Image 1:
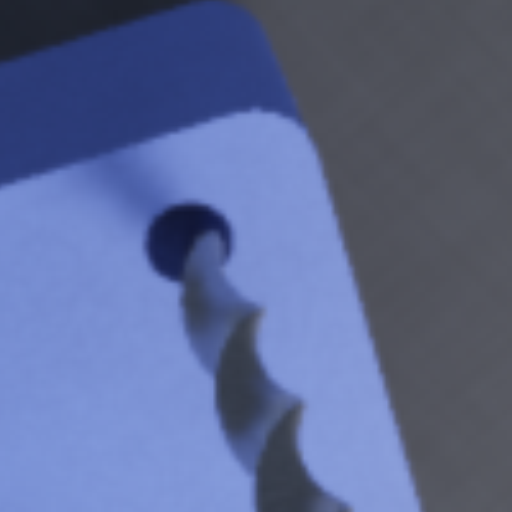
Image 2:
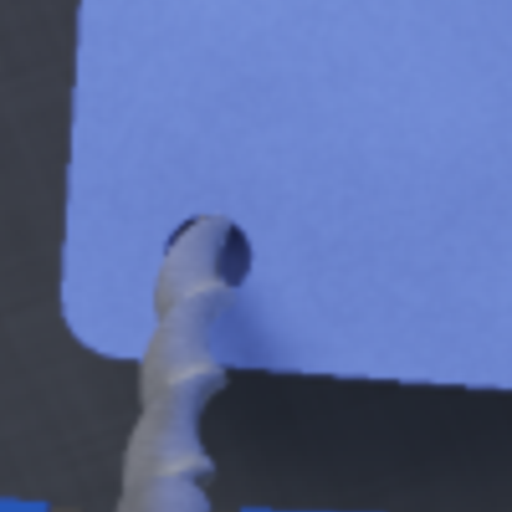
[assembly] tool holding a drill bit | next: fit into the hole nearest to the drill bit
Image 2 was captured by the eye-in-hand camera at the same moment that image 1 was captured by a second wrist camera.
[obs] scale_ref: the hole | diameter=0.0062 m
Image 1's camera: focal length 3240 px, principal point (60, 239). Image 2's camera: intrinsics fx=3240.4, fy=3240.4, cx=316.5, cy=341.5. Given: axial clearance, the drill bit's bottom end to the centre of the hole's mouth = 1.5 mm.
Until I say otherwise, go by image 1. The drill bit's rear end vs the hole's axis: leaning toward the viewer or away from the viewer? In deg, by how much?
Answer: Toward, 1°
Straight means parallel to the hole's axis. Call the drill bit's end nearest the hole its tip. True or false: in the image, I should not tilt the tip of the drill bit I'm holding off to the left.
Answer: True
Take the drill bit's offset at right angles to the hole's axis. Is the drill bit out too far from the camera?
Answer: Yes
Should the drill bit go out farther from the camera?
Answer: No
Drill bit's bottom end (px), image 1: (203, 266)
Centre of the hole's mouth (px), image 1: (189, 243)
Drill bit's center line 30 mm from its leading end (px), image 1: (283, 466)
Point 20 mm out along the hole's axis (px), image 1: (230, 374)
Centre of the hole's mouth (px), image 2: (208, 256)
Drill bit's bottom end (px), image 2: (203, 245)
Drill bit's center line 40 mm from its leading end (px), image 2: (168, 489)
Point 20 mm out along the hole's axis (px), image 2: (203, 364)
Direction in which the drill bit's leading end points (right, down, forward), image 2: [0.02, -0.38, 0.92]
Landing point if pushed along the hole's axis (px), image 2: (203, 238)
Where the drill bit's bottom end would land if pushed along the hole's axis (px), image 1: (200, 257)
